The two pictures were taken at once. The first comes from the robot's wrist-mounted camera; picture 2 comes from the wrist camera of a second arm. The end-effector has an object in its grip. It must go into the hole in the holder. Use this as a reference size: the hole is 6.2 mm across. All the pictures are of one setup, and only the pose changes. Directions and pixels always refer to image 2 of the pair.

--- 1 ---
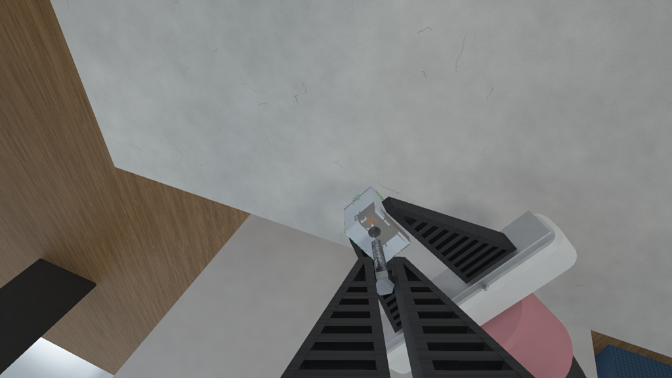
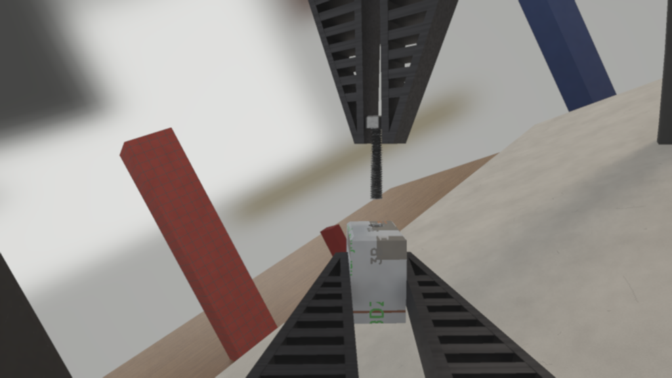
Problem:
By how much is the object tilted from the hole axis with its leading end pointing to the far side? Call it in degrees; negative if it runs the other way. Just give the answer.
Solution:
0
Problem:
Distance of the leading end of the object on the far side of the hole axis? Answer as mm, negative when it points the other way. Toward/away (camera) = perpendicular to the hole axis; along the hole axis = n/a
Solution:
0.0
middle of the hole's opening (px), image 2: (376, 225)
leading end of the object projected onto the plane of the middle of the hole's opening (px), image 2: (376, 225)

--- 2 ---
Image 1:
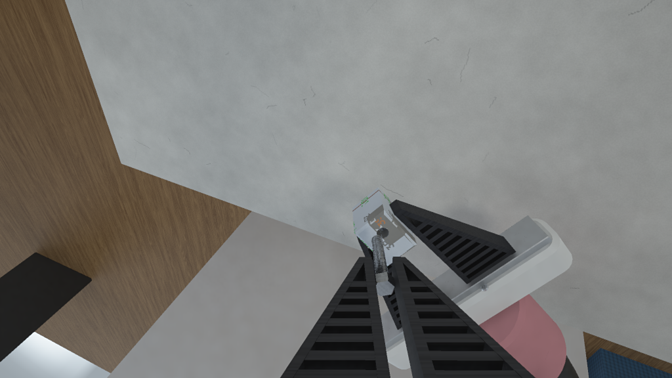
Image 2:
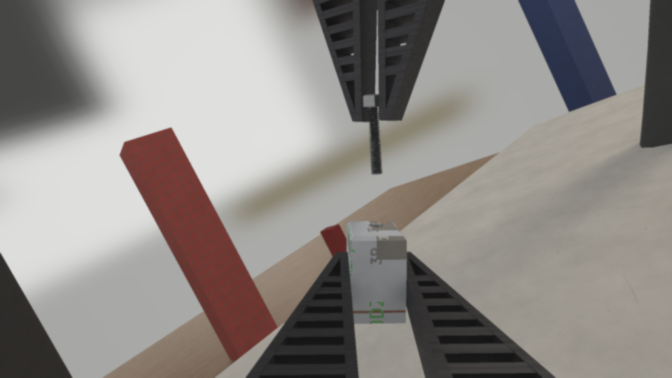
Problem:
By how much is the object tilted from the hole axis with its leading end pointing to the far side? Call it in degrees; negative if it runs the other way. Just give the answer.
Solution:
5
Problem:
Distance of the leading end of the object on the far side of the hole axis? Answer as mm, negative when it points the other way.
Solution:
9.1
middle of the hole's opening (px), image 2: (376, 225)
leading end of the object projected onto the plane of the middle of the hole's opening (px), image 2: (376, 220)

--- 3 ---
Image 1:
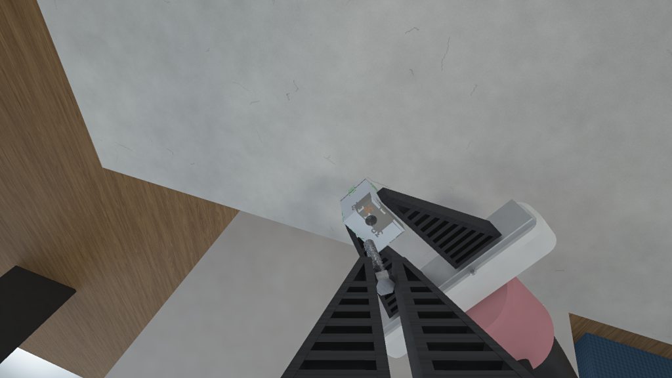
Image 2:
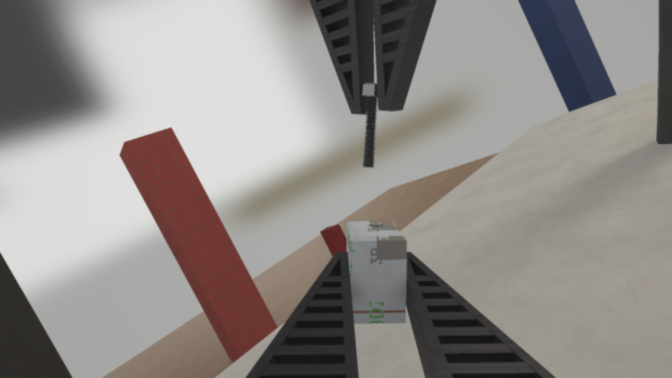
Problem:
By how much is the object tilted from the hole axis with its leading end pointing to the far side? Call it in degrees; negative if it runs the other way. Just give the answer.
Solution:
3
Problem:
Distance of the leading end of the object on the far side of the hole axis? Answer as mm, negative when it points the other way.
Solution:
2.4
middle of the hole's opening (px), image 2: (376, 225)
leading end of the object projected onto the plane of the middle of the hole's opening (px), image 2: (368, 223)

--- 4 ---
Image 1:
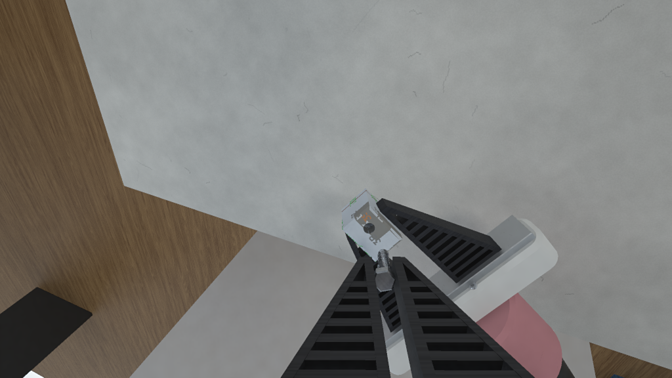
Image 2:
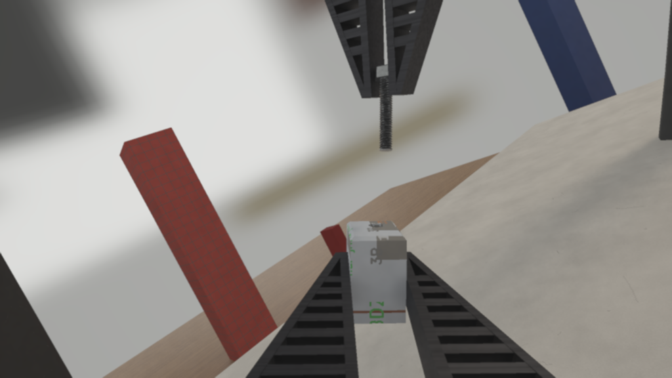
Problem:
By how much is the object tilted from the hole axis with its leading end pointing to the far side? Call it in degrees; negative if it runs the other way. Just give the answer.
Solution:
-11
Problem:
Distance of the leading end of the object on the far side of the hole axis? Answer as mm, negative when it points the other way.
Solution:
-2.3
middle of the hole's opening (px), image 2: (376, 225)
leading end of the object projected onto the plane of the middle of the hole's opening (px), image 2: (385, 226)

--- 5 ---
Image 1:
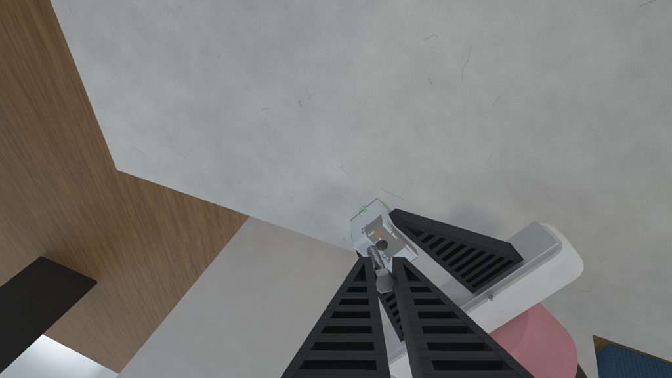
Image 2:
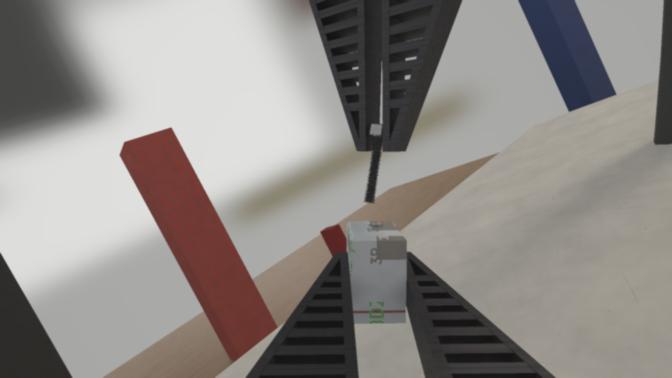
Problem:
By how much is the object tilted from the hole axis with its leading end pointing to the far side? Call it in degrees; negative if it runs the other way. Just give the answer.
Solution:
-5
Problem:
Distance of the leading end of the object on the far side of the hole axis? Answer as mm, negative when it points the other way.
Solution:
5.2
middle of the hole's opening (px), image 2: (376, 225)
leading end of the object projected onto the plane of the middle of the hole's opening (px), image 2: (369, 222)
